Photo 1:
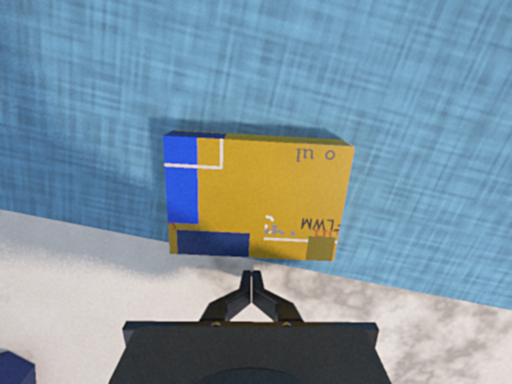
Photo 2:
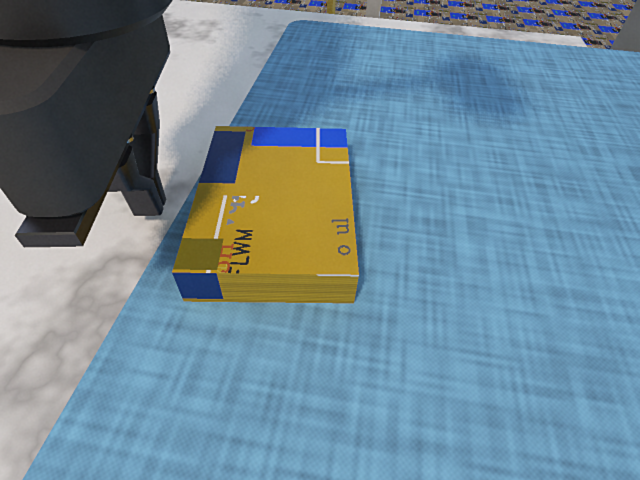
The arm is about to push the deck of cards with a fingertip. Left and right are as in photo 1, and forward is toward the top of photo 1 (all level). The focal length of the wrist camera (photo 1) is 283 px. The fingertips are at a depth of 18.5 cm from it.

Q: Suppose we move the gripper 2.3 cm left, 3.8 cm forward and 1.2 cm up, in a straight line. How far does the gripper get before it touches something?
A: About 2.2 cm
